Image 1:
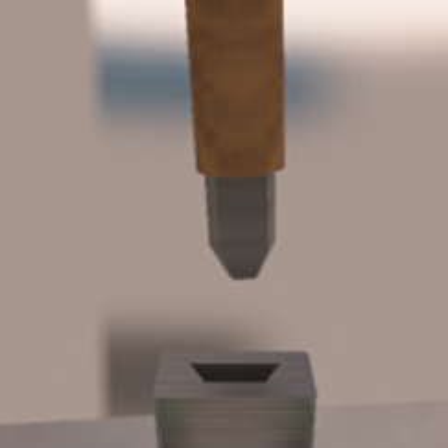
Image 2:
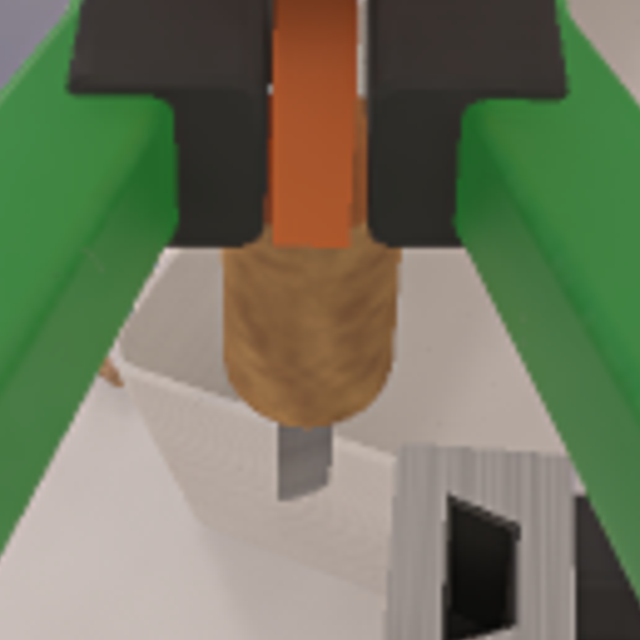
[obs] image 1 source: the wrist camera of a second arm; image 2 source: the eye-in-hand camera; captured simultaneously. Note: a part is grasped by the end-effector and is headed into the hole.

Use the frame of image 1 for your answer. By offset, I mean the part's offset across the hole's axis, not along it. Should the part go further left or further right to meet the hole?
left
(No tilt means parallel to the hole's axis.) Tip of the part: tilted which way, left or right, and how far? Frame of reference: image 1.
2.4° to the right
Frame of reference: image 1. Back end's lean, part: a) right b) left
b
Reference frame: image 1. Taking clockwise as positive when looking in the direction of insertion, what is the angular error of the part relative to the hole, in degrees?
-3.5°
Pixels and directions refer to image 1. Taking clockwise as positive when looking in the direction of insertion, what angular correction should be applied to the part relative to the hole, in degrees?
3.5°
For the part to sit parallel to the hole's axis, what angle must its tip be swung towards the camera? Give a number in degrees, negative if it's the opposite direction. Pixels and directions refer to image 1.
1.0
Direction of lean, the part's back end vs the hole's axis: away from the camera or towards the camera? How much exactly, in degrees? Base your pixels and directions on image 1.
1.0° towards
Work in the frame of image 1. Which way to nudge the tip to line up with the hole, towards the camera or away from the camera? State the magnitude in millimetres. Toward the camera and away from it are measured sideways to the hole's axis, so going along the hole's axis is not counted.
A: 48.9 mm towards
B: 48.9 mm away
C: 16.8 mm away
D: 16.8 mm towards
D
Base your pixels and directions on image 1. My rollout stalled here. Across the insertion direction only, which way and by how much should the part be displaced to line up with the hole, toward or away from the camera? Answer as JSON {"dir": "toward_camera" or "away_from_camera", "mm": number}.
{"dir": "toward_camera", "mm": 16.8}
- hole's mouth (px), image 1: [235, 372]
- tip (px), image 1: [244, 277]
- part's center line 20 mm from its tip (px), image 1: [240, 160]
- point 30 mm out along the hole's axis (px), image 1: [235, 186]
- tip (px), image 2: [305, 473]
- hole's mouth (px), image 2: [481, 571]
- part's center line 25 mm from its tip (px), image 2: [309, 306]
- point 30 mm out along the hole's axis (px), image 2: [500, 369]
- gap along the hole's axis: 10.7 mm
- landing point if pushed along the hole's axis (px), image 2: [304, 541]
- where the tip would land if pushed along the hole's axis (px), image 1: [243, 333]
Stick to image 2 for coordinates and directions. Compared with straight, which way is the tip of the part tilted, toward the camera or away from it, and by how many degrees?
Away from the camera, 2.4°
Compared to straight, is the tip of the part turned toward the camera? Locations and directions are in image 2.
No
